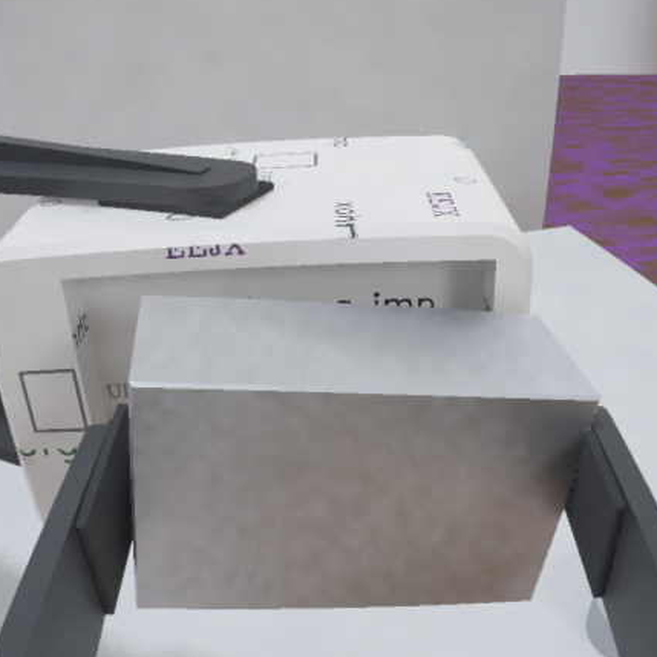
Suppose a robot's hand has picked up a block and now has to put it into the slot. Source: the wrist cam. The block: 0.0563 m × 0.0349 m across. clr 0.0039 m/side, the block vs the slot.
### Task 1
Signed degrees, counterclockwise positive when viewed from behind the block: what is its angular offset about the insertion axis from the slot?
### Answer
-9
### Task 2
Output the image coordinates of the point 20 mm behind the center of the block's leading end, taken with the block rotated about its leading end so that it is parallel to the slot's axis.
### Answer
(334, 494)
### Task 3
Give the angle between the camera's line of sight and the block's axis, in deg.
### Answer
33°
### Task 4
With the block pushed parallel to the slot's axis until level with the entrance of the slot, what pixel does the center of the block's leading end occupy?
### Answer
(333, 386)
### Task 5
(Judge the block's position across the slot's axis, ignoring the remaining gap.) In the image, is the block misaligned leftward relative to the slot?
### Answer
No
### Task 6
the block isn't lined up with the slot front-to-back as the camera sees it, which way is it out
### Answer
forward, toward the camera
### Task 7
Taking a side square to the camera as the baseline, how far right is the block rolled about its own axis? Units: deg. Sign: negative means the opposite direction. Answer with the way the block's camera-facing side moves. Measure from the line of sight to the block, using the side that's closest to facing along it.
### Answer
19
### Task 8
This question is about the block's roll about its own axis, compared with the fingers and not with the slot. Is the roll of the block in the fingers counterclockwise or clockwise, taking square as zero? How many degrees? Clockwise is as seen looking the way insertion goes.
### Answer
Clockwise, 9°
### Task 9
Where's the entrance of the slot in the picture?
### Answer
(283, 393)
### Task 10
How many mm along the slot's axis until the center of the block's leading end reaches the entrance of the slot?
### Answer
7 mm
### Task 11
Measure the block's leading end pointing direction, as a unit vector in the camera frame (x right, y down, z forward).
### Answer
[-0.14, -0.53, 0.84]
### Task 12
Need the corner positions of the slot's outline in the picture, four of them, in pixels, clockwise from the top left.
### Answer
(60, 279), (496, 259), (480, 493), (111, 504)
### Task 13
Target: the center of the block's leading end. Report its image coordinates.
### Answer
(333, 409)
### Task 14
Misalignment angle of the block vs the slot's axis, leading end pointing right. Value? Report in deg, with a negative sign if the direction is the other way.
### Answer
-8
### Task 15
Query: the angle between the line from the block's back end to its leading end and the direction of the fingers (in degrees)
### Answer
8°
